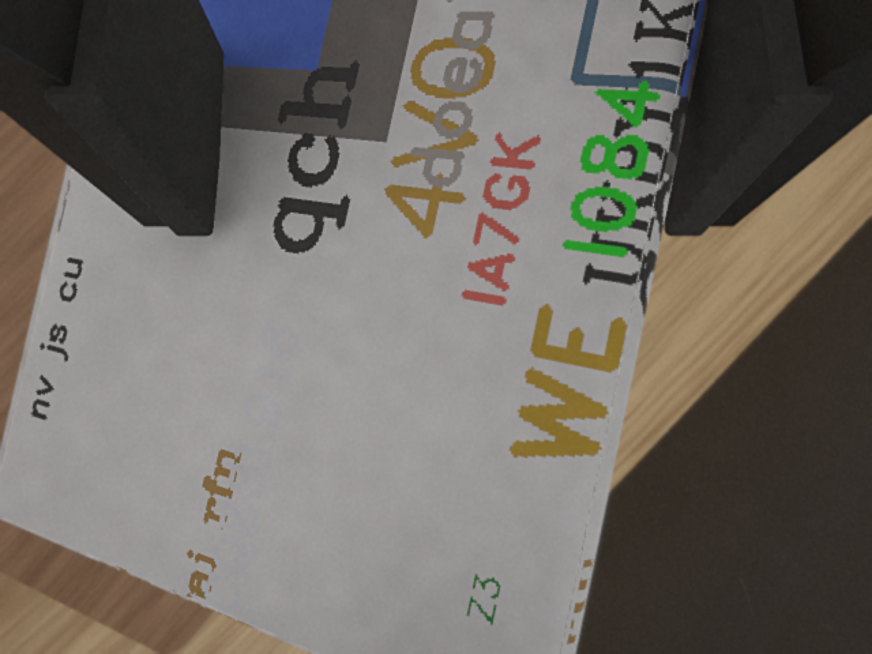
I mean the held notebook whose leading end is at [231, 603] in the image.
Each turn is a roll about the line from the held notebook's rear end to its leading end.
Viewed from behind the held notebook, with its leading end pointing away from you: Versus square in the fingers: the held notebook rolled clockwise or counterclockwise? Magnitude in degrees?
clockwise, 21.4°
